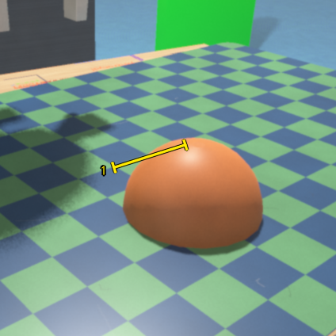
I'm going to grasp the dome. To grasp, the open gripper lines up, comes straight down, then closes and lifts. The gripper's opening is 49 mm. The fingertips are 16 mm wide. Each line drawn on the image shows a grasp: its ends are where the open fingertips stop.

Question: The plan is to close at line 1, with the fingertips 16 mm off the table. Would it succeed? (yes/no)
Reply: no
